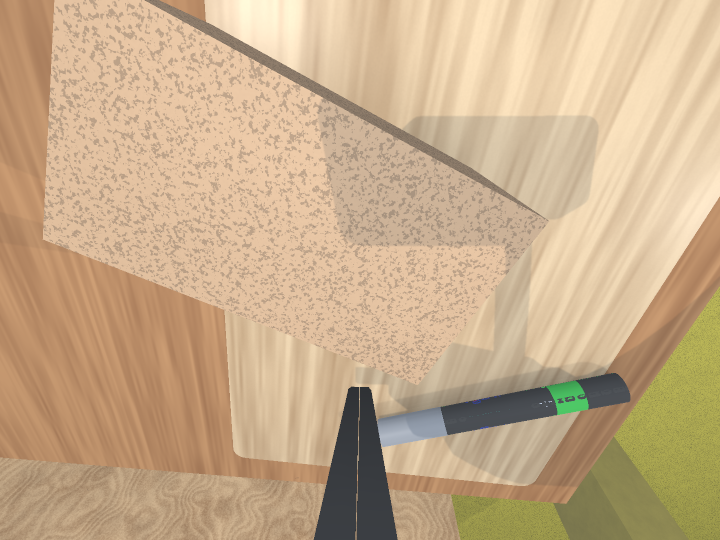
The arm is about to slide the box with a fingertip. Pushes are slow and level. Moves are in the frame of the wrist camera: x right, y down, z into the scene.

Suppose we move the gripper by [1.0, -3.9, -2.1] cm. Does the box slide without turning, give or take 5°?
No
